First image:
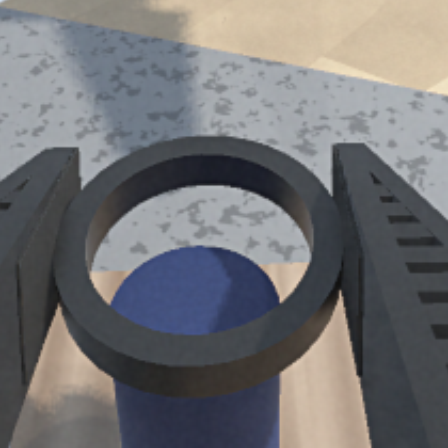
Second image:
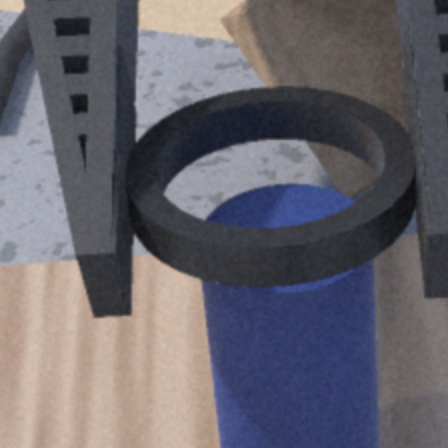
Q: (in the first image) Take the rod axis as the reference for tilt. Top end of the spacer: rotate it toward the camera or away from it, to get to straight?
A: Away
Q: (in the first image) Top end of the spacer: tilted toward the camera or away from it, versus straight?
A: Toward
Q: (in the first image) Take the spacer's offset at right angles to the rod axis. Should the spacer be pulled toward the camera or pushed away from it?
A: pulled
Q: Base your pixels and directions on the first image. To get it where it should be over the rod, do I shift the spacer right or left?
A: left
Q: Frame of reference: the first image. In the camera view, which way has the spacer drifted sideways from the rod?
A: To the right
